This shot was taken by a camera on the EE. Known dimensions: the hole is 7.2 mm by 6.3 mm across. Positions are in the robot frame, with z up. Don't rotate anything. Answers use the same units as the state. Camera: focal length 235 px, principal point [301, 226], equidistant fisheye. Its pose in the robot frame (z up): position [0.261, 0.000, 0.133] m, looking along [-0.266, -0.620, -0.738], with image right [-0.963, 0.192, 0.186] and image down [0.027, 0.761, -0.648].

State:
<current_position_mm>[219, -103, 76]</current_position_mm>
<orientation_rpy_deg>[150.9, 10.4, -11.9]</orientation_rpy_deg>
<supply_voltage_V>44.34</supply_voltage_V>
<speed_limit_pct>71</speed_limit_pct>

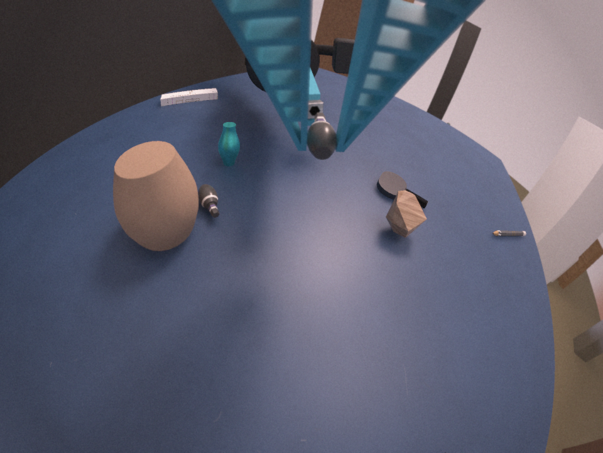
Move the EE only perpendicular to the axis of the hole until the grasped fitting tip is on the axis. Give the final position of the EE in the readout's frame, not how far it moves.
[219, -103, 76]

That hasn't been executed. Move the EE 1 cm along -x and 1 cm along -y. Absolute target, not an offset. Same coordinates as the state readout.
[209, -113, 76]
